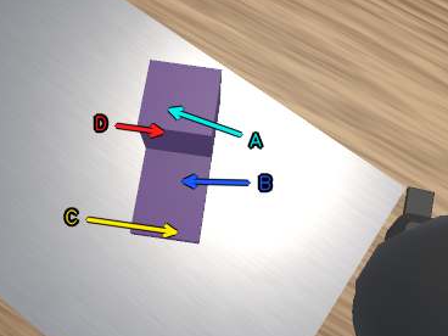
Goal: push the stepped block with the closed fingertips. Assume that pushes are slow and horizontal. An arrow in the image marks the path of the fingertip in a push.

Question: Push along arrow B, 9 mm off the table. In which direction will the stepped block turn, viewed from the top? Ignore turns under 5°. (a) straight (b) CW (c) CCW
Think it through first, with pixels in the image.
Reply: The push goes from (247, 182) to (184, 181).
In the image, it goes mostly left.
The center of mass is at (180, 128). Projected to the push's height, it's at (181, 136).
The push's line passes below the center of mass.
Pushing left, below the center of mass, turns it clockwise.
Answer: b
